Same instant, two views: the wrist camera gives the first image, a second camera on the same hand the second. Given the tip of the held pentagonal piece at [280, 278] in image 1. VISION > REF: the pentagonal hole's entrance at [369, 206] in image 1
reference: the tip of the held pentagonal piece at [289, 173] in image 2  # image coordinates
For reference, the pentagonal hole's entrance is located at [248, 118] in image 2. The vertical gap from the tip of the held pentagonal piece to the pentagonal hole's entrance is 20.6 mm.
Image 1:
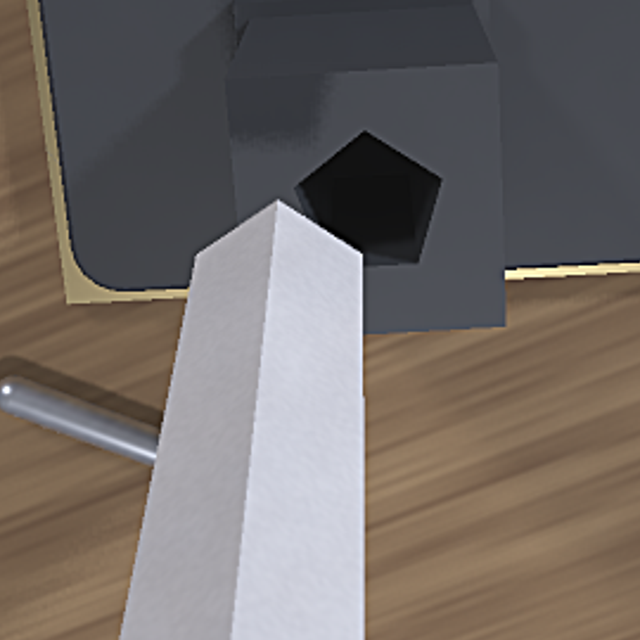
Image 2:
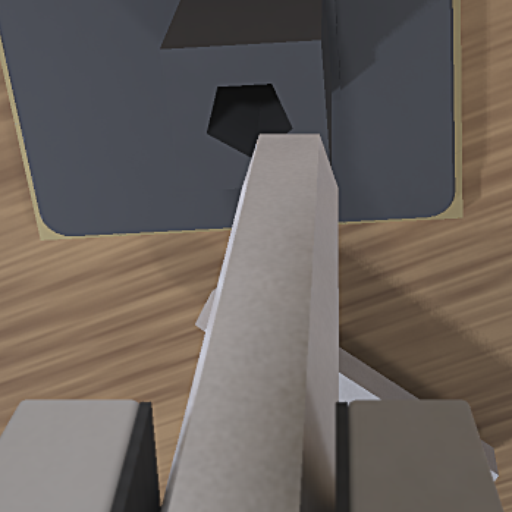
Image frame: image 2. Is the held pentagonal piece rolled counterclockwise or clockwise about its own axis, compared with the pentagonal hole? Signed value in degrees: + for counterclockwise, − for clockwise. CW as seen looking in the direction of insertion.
-4
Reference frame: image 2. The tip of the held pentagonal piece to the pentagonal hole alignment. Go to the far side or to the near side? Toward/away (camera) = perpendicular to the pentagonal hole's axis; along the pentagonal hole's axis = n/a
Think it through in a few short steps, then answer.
Image 2: tip at [289, 173], pentagonal hole at [248, 118]
Image 1: tip at [280, 278], pentagonal hole at [369, 206]
Let g be the gap along the axis, d the offset away from image 2's camera, and s the offset to the right in image 2
s ≈ 8.2 mm
In image 2 it looks 7.5 mm out along the axis: 0.47 g + 0.88 d - 0.04 s = 7.5
In image 1 it looks 6.6 mm out along the axis: 0.28 g - 0.95 d - 0.15 s = 6.6
Solving: g = 20.7 mm, d = -2.1 mm
=> Far side
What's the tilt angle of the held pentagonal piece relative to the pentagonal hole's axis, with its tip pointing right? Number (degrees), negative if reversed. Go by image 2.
2
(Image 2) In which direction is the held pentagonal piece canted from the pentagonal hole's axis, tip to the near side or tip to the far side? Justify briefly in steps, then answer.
Tip at [289, 173]
50 mm back along its center line: [267, 342]
If it were straight, that would be at [270, 407]
The difference has a component of 58.9 px to the near side
At about 7.13 px/mm, that's 58.9 / 7.13 = 8.3 mm
Its tail end leans asin(8.3 / 50) = 10° that way, so its tip points to the far side
=> Far side
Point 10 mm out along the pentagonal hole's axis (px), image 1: [369, 234]
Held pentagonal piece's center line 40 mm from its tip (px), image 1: [254, 549]
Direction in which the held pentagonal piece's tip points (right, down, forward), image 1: [0.00, -0.49, 0.87]
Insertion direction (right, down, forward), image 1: [0.00, -0.33, 0.94]
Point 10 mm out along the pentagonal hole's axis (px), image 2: [243, 146]
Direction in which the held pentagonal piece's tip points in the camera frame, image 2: [0.00, -0.24, 0.97]
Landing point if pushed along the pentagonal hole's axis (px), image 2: [294, 113]
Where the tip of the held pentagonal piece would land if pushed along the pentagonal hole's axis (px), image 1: [290, 215]
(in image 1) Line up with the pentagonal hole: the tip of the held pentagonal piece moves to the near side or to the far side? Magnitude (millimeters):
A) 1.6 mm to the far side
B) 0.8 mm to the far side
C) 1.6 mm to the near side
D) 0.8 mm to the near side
C
